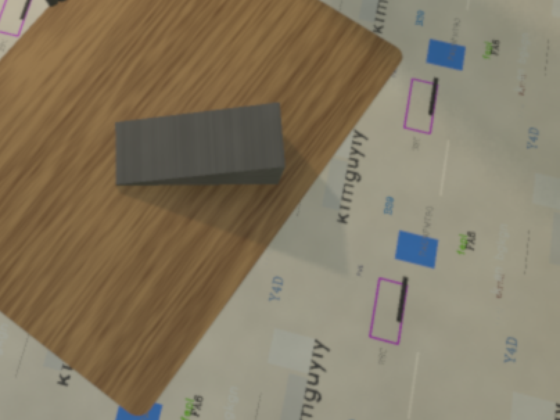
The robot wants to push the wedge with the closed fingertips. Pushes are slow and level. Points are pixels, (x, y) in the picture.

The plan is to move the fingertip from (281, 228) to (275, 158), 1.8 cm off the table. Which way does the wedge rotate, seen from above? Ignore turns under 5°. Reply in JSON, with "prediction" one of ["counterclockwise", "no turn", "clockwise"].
{"prediction": "counterclockwise"}
